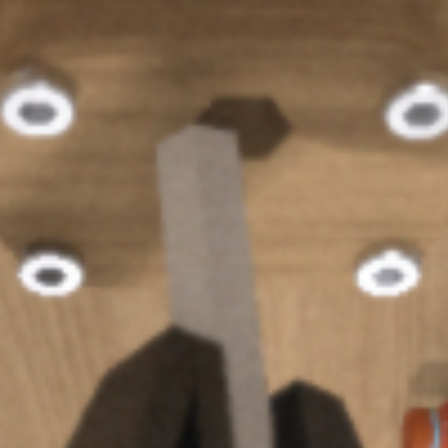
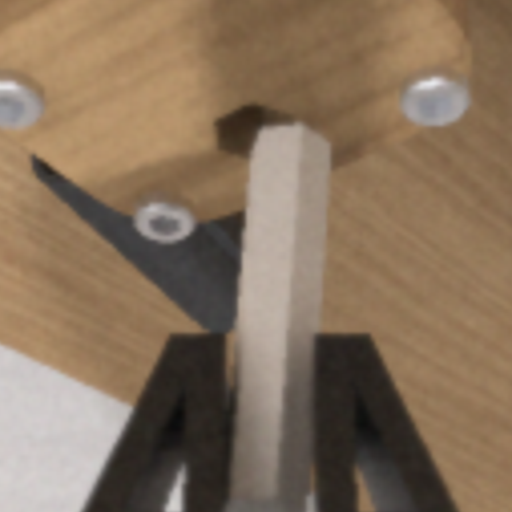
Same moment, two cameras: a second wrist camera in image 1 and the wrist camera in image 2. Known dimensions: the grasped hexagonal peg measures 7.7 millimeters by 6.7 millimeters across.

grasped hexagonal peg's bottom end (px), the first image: (198, 154)
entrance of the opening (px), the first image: (241, 130)
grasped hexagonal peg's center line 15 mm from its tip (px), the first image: (213, 300)
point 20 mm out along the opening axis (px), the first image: (249, 322)
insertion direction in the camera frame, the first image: [-0.03, -0.87, 0.49]
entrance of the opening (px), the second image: (257, 135)
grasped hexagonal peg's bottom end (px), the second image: (291, 148)
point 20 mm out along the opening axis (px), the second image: (254, 316)
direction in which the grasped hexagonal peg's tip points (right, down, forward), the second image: [0.07, -0.90, 0.42]
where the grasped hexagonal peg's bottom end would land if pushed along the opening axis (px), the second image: (291, 122)
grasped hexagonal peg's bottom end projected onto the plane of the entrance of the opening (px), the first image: (197, 126)
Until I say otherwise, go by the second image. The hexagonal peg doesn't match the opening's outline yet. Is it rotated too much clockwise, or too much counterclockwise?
It's rotated too much clockwise.
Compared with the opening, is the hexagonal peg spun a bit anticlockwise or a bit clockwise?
clockwise
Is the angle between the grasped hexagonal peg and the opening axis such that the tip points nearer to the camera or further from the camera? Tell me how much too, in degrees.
nearer, 1°
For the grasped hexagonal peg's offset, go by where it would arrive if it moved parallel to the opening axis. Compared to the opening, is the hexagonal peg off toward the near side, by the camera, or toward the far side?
Toward the near side, 1.9 mm.
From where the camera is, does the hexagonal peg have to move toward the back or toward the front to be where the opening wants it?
back
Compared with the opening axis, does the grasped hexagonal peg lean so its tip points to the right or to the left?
right
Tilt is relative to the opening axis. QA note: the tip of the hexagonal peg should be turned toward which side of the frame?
Left
